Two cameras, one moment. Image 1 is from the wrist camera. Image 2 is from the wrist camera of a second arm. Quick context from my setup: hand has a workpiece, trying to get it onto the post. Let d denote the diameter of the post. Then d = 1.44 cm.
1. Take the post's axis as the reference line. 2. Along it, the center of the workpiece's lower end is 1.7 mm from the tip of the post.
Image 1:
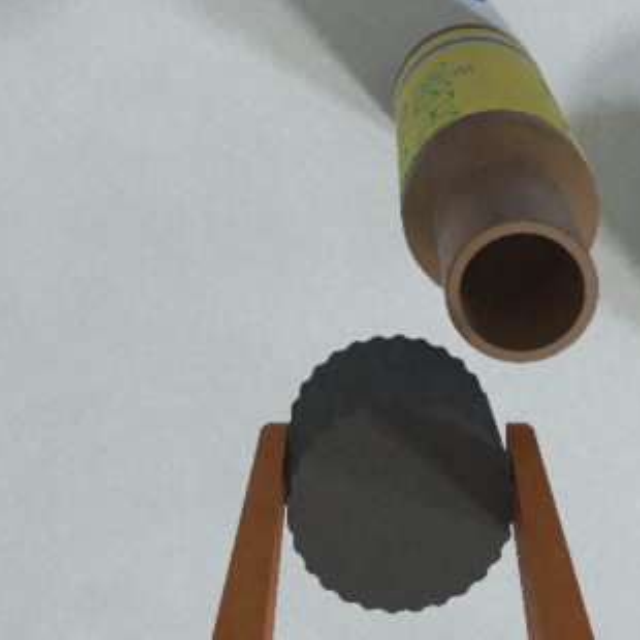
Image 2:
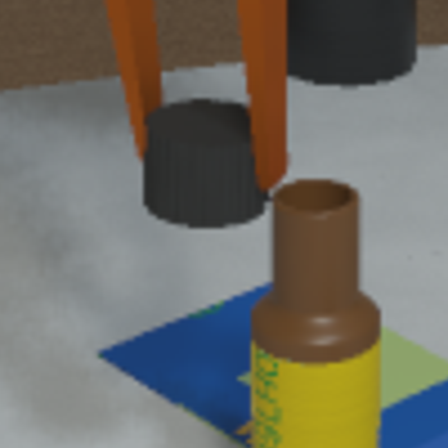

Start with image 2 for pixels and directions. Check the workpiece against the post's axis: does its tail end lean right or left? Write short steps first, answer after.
Leading end at (205, 202)
10 mm back along its center line: (207, 144)
If it were straight, that would be at (203, 143)
The difference has a component of 4.5 px right
At about 6.52 px/mm, that's 4.5 / 6.52 = 0.7 mm
Its tail end leans asin(0.7 / 10) = 4° that way, so its leading end points left
=> right
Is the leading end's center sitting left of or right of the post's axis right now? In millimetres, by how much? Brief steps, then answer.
Leading end at (205, 202), post at (315, 196)
Gap along the axis ≈ 1.7 mm
Pushed straight on, it lands at (205, 212)
Its miss has a component of 109.8 px left
Scale that way ≈ 6.34 px/mm
Offset = 109.8 / 6.34 = 17.3 mm
=> 17.3 mm left
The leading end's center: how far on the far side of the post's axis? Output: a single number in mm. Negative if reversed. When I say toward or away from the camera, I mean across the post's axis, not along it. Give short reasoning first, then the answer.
Image 2: leading end at (205, 202), post at (315, 196)
Image 1: leading end at (390, 432), post at (522, 292)
Let g be the gap along the axis, d the offset away from image 2's camera, and s the offset to the right in image 2
s ≈ -17.3 mm
In image 2 it looks -0.8 mm out along the axis: 0.91 g + 0.42 d + 0.01 s = -0.8
In image 1 it looks 9.4 mm out along the axis: 0.4 g - 0.88 d - 0.24 s = 9.4
Solving: g = 1.7 mm, d = -5.2 mm
=> -5.2
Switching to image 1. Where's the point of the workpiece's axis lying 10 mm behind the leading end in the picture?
(398, 486)
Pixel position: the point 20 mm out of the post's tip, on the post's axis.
(549, 393)
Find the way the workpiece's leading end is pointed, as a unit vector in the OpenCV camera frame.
[-0.06, -0.17, 0.98]
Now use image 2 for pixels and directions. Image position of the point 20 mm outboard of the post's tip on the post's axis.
(315, 79)
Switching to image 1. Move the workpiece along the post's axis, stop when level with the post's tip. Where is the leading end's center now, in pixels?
(390, 423)
